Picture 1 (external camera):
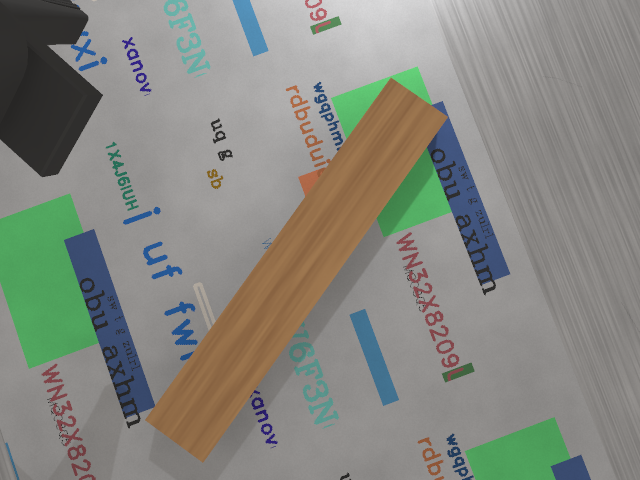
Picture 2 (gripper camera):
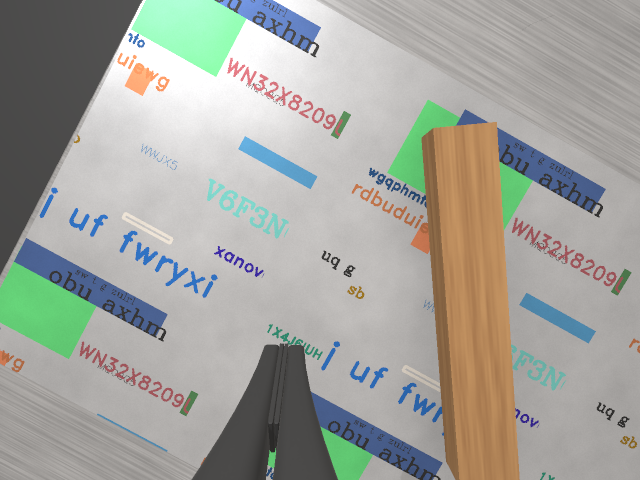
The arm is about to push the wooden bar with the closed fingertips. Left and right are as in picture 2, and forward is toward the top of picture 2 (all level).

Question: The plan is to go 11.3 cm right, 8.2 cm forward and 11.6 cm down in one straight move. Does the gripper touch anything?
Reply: Yes.
